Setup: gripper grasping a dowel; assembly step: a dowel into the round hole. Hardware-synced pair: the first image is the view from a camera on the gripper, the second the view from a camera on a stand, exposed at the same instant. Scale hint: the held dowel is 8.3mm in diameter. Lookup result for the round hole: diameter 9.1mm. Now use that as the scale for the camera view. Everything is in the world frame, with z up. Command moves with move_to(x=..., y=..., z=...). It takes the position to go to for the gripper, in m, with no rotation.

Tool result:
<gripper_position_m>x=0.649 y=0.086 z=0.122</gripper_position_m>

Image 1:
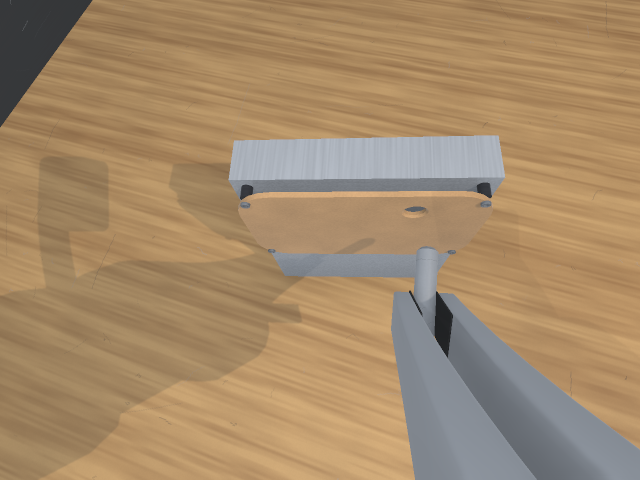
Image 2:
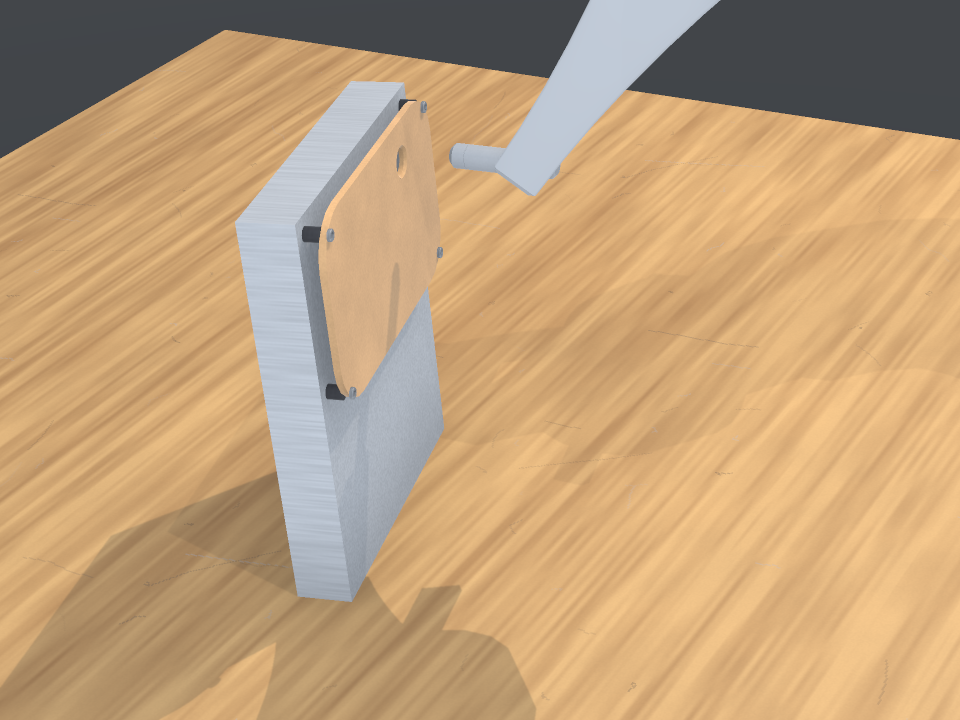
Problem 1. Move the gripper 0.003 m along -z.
move_to(x=0.649, y=0.086, z=0.119)
